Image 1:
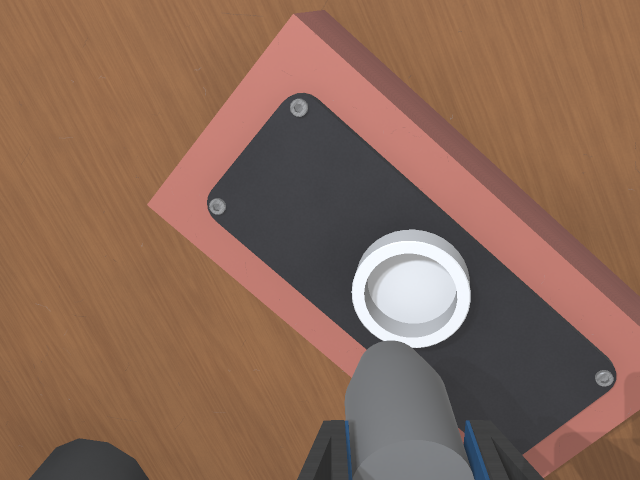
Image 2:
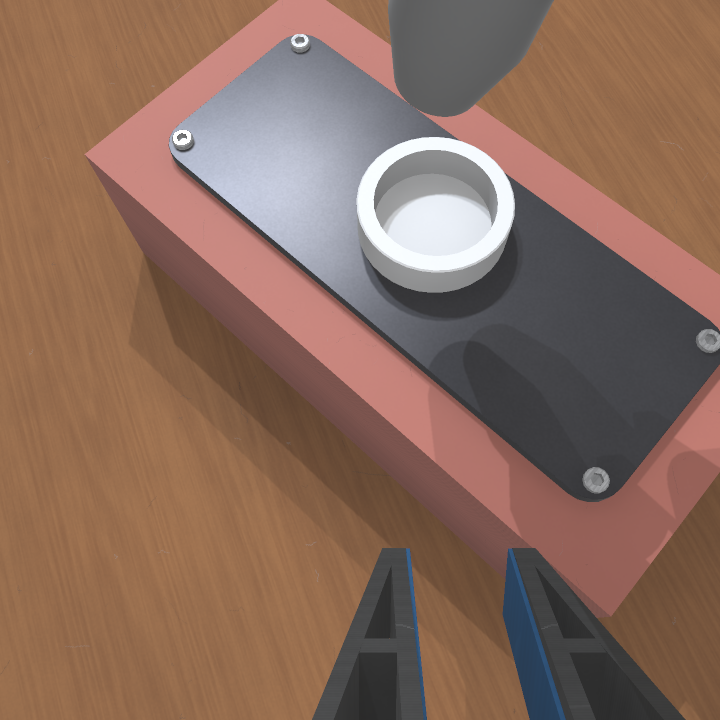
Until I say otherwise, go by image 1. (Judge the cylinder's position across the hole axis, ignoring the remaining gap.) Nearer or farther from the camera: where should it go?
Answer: nearer

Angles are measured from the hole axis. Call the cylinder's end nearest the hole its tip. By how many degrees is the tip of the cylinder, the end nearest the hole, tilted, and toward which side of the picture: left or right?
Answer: 10° to the left

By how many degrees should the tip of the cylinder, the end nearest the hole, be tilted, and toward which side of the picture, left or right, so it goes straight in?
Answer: 10° to the right

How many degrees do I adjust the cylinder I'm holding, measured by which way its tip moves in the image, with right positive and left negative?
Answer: 10°

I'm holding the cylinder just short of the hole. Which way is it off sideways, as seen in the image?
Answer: Left.
